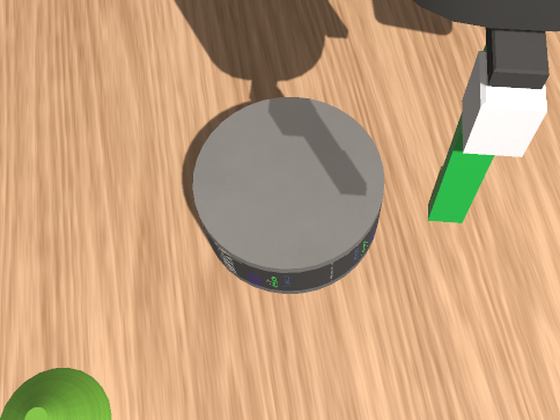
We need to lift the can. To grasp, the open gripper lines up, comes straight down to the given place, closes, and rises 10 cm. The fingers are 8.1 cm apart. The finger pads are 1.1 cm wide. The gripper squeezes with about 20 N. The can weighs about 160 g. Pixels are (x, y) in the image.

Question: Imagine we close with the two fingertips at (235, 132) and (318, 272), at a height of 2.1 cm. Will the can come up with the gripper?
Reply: No.
